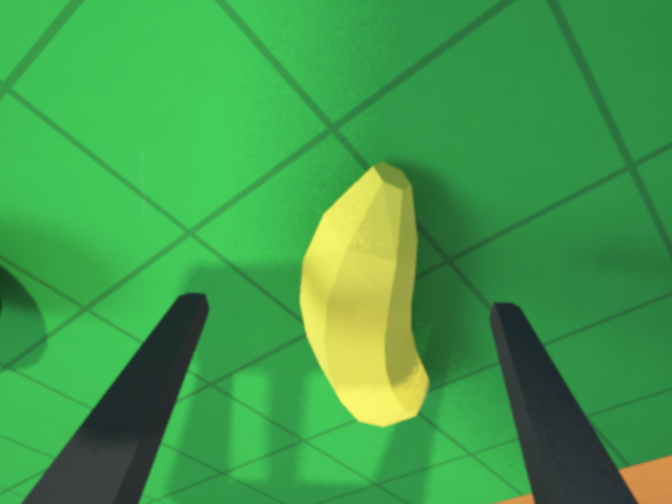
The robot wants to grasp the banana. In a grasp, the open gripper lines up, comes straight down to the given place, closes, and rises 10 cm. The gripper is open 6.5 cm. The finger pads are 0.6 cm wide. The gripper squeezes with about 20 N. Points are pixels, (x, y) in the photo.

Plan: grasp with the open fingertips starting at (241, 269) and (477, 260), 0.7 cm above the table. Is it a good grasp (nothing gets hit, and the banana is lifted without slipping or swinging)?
Yes
